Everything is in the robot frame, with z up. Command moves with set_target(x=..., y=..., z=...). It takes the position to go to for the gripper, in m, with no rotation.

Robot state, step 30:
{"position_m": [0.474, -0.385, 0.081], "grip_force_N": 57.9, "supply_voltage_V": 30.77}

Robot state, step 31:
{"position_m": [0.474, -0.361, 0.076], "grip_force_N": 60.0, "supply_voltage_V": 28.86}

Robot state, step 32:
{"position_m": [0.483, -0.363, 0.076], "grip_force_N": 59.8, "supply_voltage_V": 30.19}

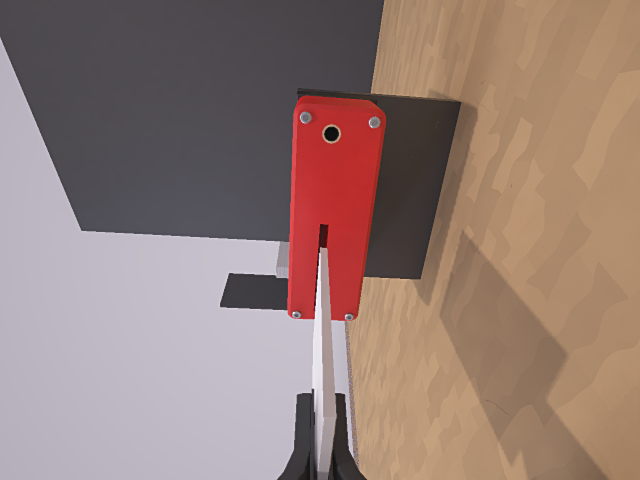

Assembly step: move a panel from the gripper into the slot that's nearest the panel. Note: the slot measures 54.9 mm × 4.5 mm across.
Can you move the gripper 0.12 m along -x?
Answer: set_target(x=0.363, y=-0.363, z=0.076)
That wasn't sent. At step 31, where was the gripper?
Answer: [0.474, -0.361, 0.076]
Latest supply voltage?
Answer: 30.19 V
